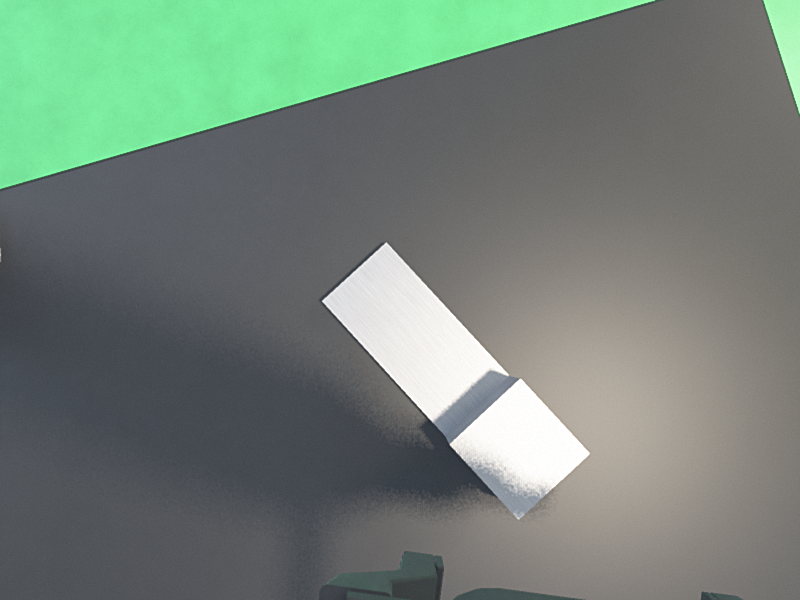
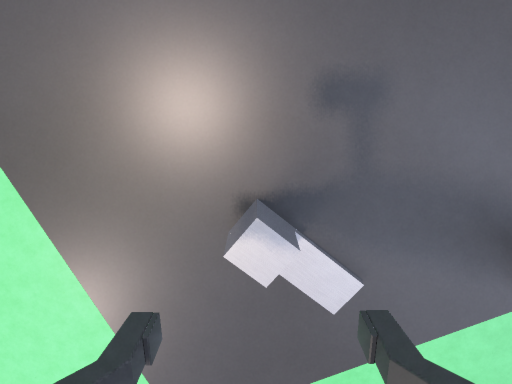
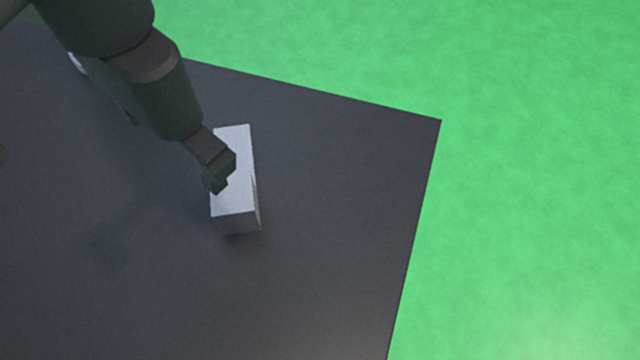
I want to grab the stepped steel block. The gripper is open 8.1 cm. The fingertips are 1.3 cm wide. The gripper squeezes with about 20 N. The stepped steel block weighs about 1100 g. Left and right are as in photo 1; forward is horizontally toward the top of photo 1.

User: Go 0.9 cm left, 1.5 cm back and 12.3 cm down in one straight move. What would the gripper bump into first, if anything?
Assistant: Nothing
